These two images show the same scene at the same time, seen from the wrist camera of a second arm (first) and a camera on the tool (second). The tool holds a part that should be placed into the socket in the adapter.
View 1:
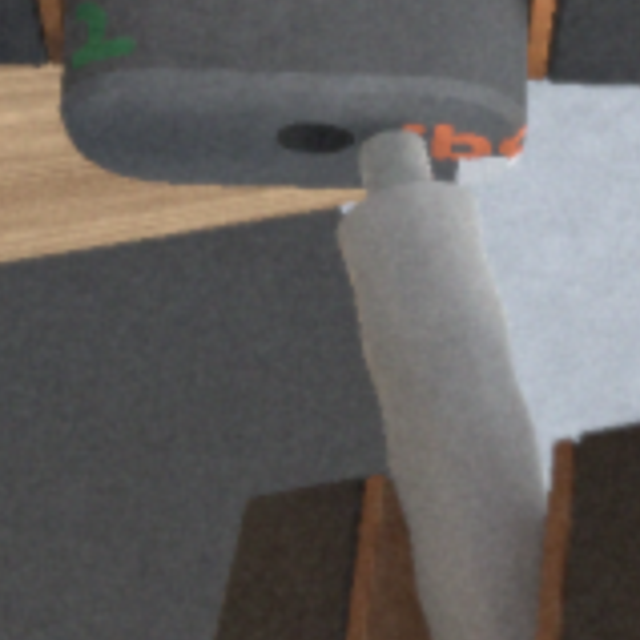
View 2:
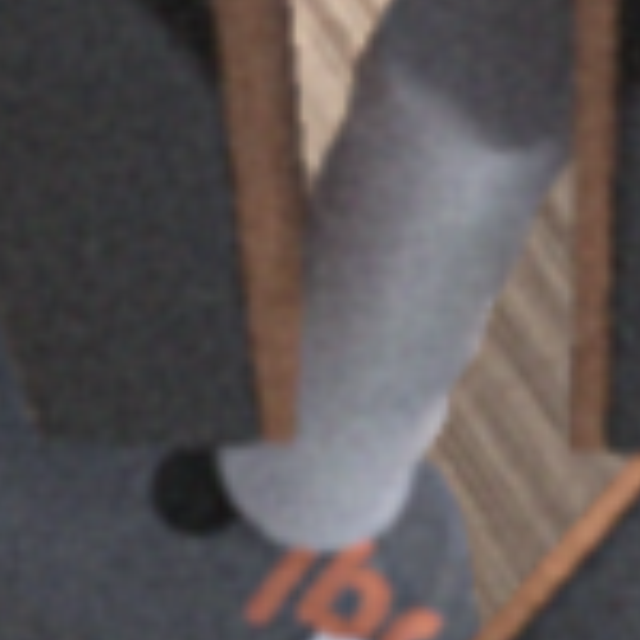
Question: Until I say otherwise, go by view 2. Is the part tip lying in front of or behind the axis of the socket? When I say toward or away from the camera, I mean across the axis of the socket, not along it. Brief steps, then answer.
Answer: View 2: tip at [296, 507], socket at [200, 488]
View 1: tip at [390, 148], socket at [314, 138]
Let g be the gap along the axis, d the offset away from view 2's camera, and s the offset to the right in view 2
s ≈ 3.9 mm
In view 2 it looks -1.9 mm out along the axis: 0.44 g + 0.9 d - 0.02 s = -1.9
In view 1 it looks 0.4 mm out along the axis: 0.92 g - 0.24 d - 0.32 s = 0.4
Solving: g = 1.1 mm, d = -2.6 mm
=> In front

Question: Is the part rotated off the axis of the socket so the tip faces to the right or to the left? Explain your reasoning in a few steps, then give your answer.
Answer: Tip at [296, 507]
30 mm back along its center line: [435, 176]
If it were straight, that would be at [209, 162]
The difference has a component of 214.8 px to the right
At about 27.19 px/mm, that's 214.8 / 27.19 = 7.9 mm
Its rear end leans asin(7.9 / 30) = 15° that way, so its tip points to the left
=> Left

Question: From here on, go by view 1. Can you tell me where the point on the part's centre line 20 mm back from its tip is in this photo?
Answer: [464, 454]

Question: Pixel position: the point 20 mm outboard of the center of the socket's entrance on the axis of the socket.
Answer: [303, 466]

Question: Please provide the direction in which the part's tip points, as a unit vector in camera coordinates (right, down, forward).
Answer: [-0.21, -0.89, 0.40]

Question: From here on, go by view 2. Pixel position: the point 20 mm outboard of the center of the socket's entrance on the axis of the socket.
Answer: [134, 274]

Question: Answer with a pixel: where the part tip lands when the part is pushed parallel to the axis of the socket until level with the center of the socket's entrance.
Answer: [298, 517]

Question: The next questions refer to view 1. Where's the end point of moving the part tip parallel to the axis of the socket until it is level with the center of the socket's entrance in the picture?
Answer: [390, 131]
